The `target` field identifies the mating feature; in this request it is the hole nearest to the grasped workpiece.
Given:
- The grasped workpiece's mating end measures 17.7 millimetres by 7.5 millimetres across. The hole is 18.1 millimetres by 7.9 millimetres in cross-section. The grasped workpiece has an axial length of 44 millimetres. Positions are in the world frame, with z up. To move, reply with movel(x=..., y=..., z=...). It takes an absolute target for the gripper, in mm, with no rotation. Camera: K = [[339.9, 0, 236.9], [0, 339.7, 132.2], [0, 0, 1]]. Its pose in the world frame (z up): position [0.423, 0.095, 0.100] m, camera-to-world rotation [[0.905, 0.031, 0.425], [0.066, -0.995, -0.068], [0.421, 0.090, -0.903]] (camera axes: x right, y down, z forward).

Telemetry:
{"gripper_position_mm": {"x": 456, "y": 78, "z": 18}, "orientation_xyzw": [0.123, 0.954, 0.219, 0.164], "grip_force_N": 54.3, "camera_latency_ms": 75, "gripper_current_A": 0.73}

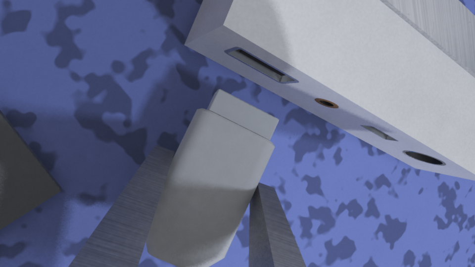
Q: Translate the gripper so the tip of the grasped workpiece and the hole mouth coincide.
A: movel(x=460, y=89, z=18)
